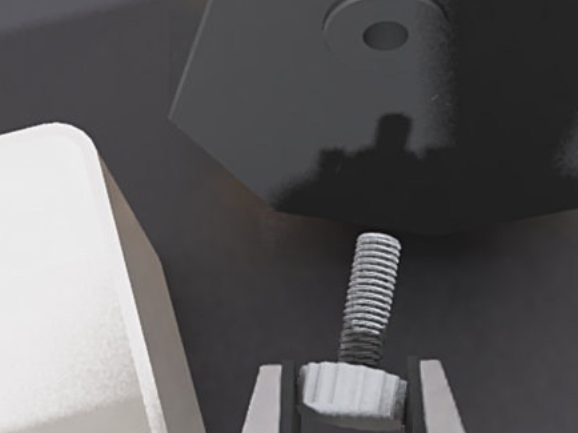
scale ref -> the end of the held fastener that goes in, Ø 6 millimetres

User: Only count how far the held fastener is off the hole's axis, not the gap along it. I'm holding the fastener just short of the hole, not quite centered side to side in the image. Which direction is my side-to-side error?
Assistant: Leftward.

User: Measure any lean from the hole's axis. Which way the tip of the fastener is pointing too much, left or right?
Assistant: It points too much to the right.
